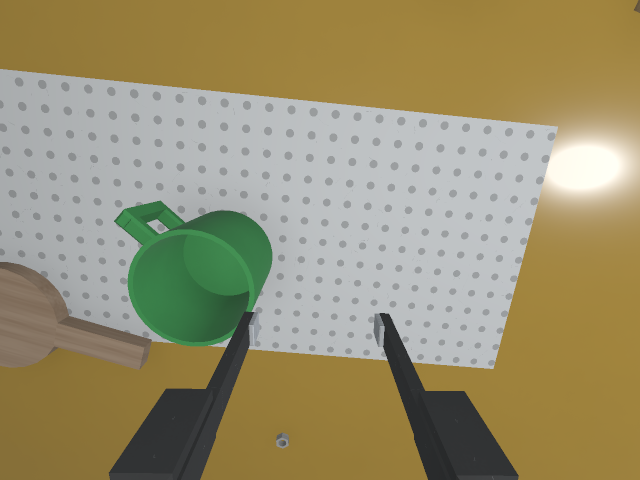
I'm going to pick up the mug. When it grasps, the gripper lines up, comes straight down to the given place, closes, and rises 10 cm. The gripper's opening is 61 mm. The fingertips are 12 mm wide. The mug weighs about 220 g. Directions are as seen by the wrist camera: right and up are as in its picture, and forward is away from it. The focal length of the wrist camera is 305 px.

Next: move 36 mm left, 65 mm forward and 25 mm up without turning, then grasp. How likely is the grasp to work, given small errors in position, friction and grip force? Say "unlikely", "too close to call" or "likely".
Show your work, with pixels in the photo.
Open fingertips: (228, 264) and (310, 265)
Their height above the table: 57 mm
Way in: clear.
The fingers overlap it by 25 mm from their tips.
Width at the pads: 5 mm
Once gripped, the pads press on it head-on.
Weight: about 220 g
Center of mass: (209, 262), 44 mm horizontally from the middle of where it's gripped
The pads can hold that.
Answer: likely
